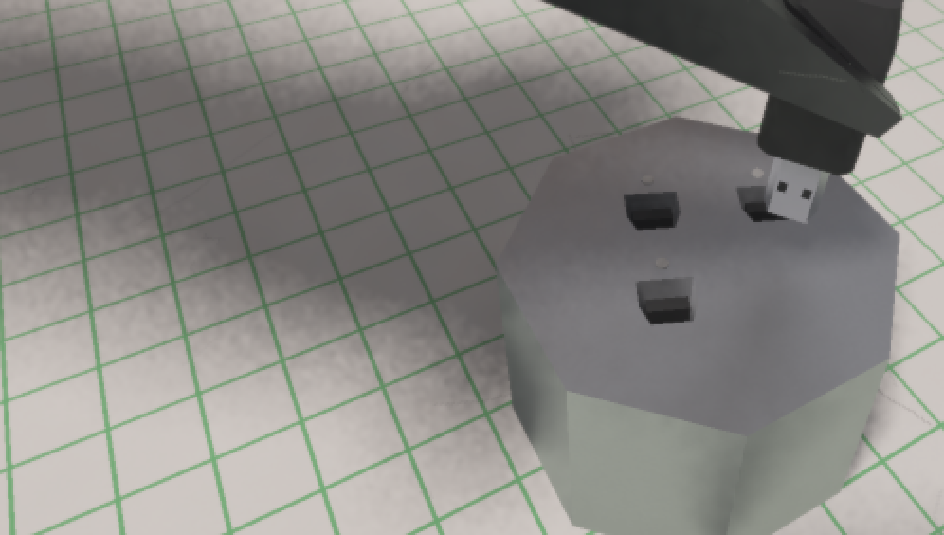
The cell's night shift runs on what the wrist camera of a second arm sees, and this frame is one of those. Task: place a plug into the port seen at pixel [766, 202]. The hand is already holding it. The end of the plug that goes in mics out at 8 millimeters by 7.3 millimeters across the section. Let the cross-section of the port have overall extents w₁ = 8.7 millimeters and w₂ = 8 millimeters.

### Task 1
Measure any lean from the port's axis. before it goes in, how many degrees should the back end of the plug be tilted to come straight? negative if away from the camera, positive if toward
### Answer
+2°
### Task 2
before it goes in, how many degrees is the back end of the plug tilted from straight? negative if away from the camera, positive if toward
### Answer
-2°
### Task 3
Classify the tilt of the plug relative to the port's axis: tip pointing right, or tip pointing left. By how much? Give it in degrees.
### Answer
4 deg left
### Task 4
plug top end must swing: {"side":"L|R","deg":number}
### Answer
{"side":"L","deg":4}
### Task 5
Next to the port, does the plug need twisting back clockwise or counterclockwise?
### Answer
counterclockwise
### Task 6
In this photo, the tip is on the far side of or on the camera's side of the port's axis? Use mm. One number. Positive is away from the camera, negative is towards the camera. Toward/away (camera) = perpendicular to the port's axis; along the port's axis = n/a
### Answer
-10
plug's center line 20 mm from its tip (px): (822, 95)
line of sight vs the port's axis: 45 deg
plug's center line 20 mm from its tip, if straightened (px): (812, 95)
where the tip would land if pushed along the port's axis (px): (780, 252)
